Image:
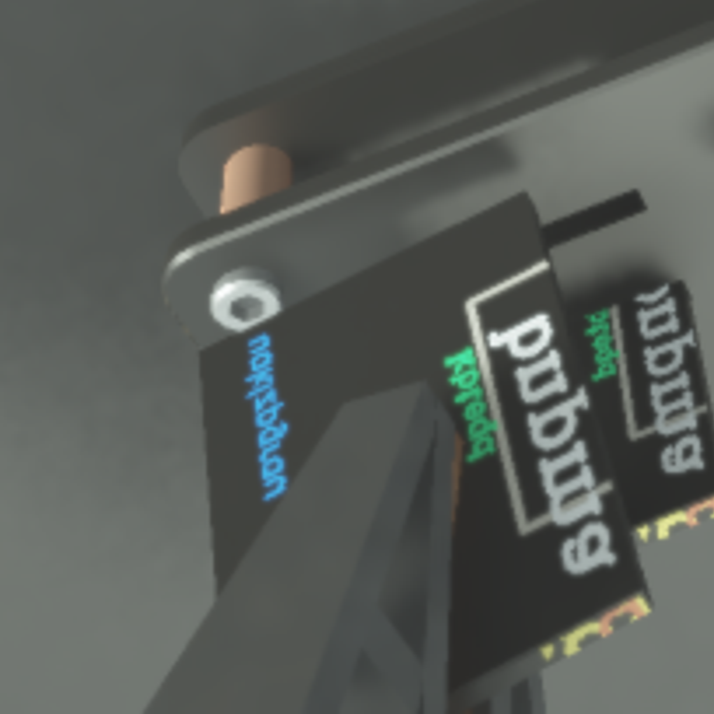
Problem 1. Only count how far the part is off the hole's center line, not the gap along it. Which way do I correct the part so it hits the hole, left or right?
right

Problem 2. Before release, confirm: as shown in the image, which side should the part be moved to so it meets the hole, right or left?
Right

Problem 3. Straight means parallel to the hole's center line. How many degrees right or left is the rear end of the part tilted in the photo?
8° right.

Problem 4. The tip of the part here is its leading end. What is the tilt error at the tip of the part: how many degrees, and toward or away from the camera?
2° toward the camera

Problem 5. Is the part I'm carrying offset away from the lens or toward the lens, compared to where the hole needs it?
It's offset toward the lens.
